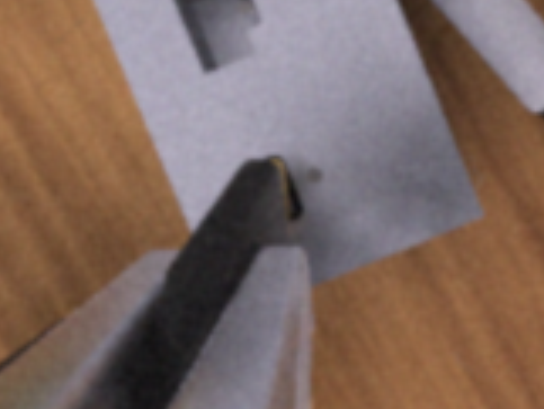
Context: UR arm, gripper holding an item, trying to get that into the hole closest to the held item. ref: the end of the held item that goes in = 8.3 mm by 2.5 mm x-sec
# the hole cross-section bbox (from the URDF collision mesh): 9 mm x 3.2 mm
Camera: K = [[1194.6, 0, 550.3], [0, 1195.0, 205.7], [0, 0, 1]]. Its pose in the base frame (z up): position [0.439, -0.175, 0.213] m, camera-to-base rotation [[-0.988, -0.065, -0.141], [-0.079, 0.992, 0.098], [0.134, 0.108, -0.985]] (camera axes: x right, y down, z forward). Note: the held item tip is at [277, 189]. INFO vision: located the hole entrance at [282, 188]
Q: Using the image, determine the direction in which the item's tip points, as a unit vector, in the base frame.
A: [-0.10, -0.27, -0.96]
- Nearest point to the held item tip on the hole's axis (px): [280, 188]
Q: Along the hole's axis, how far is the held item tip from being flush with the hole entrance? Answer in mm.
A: Unclear from nearly end-on: roughly 0 to 12 mm. A look from the side would settle it.
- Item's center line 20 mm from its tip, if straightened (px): [254, 189]
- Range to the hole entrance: 15.8 cm
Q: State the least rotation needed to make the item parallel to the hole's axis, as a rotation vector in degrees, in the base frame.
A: [21, -4, -1]
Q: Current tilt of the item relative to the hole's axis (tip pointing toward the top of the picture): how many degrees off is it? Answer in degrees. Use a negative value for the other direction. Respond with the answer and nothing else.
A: 20
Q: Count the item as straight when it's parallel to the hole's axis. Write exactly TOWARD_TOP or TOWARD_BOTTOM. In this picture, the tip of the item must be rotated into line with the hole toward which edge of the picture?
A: TOWARD_BOTTOM
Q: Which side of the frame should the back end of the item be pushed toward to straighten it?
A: Right
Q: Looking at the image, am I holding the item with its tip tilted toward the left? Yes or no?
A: No
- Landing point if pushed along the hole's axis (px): [280, 189]
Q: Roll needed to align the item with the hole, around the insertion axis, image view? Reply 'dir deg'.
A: ccw 20
